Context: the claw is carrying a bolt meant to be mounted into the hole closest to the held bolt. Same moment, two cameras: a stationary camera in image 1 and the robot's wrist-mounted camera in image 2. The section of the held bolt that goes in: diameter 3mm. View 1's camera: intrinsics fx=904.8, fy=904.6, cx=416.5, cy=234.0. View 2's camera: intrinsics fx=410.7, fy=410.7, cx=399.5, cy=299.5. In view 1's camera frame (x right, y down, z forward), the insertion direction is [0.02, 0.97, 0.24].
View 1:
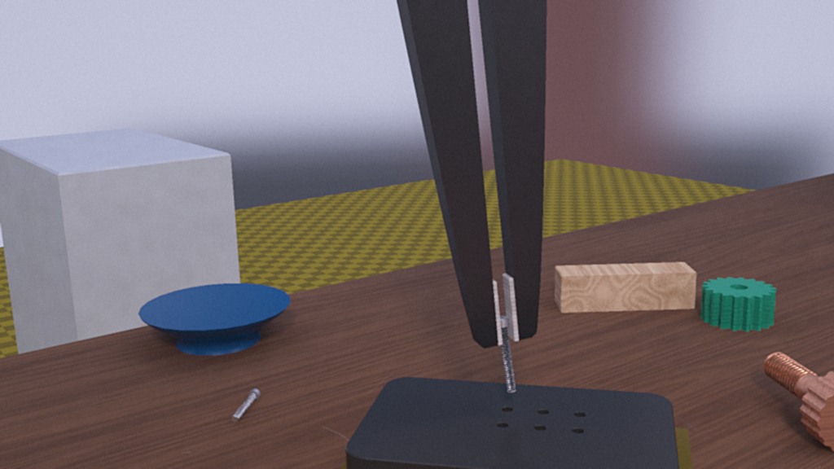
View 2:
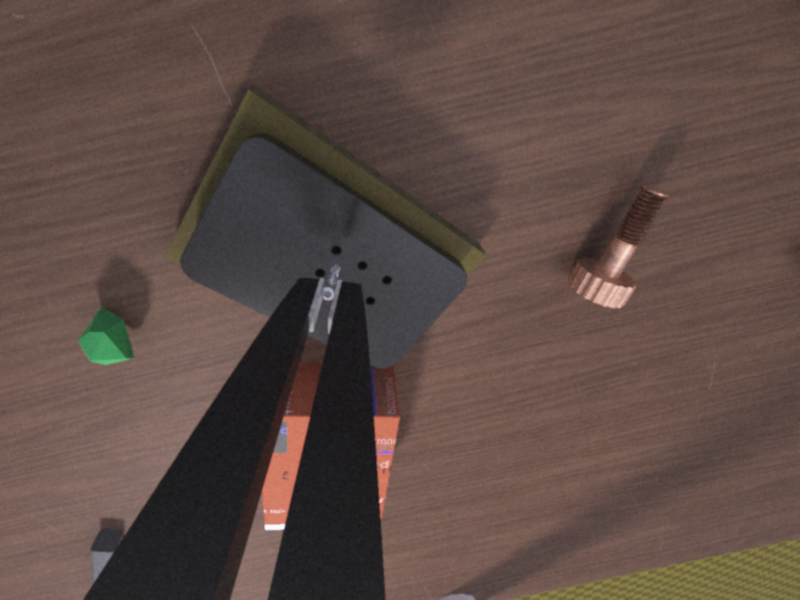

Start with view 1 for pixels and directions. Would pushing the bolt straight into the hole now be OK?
Not yet. Swing the bolt's rear end 8 degrees to the right and 6 degrees nearer to the camera, pivoting on its tip. Move the bolt 1.5 mm to the left and 3.2 mm further from the camera. Then guide it straight in.
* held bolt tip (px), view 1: (511, 391)
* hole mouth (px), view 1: (507, 408)
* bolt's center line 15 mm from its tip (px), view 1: (505, 349)
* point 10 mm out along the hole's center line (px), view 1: (507, 382)
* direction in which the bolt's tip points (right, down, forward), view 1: [0.15, 0.98, 0.12]
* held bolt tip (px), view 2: (335, 267)
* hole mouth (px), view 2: (336, 250)
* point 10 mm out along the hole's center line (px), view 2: (335, 262)
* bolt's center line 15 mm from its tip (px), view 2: (331, 282)
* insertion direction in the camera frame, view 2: [-0.10, -0.54, 0.83]
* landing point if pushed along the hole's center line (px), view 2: (336, 258)
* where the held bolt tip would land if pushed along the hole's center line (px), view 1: (511, 412)
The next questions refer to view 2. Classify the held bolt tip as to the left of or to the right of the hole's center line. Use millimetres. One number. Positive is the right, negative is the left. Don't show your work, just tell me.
0.2
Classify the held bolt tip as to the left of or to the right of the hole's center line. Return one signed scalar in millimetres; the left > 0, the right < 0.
-0.2
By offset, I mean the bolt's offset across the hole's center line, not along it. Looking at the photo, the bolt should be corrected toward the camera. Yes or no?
Yes
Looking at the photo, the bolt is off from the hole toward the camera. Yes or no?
No
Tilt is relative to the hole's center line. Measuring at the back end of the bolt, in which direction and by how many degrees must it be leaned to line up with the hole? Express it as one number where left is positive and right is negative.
-5°
